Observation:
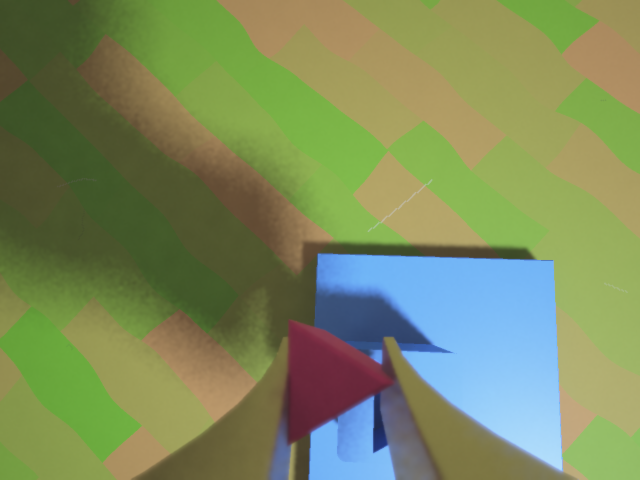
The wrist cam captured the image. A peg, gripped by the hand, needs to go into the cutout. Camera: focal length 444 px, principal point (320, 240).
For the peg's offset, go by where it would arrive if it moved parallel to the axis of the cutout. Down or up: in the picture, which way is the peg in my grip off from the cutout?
up

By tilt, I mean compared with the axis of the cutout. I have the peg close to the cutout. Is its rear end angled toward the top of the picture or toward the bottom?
Top

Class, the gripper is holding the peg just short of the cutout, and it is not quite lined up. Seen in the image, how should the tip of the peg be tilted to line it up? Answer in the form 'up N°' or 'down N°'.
up 4°

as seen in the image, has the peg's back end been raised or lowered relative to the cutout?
it's been raised.

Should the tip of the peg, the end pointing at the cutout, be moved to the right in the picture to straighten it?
No

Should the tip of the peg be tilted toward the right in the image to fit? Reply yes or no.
no

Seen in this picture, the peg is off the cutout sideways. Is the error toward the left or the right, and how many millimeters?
Toward the left, 15.6 mm

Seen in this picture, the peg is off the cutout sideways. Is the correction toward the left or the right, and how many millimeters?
Toward the right, 15.6 mm

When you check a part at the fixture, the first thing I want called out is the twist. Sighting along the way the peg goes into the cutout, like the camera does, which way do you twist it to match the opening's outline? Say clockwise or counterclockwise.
clockwise
